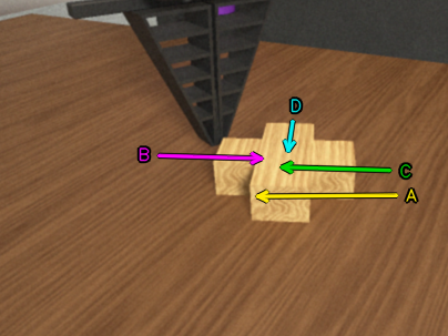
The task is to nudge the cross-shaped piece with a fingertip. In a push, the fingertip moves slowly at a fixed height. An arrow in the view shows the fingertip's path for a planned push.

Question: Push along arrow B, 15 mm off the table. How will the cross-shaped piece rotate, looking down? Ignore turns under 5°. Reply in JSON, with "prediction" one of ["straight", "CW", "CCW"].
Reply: {"prediction": "straight"}
